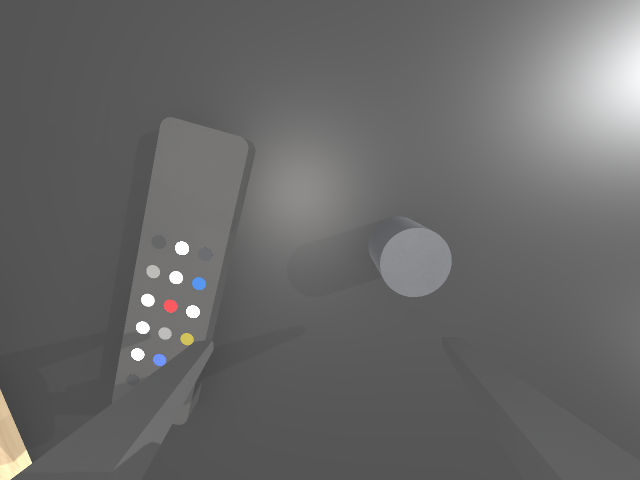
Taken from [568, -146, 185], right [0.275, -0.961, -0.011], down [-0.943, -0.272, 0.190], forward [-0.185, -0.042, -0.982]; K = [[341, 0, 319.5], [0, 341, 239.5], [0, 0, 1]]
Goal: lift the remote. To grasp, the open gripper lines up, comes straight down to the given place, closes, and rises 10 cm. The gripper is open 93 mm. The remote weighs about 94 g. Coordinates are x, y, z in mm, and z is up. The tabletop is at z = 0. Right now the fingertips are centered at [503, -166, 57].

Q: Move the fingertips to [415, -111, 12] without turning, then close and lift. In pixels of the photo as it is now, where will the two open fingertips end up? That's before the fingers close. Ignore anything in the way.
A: [112, 417] and [272, 415]

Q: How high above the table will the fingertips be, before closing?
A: 12 mm

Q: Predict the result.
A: A finger catches its edge, and pushes it aside.

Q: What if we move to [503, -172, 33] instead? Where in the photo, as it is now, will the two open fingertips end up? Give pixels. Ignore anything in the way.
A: [240, 323] and [436, 320]

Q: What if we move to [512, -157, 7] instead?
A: [229, 280] and [400, 277]

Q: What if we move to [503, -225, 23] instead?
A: [345, 342] and [528, 339]

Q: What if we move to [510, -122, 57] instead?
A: [109, 299] and [342, 295]

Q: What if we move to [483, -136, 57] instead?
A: [131, 368] and [355, 365]

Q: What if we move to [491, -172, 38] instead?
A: [233, 351] and [432, 348]

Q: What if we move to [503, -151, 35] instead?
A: [195, 313] and [394, 310]

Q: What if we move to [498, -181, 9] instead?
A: [265, 317] and [435, 314]
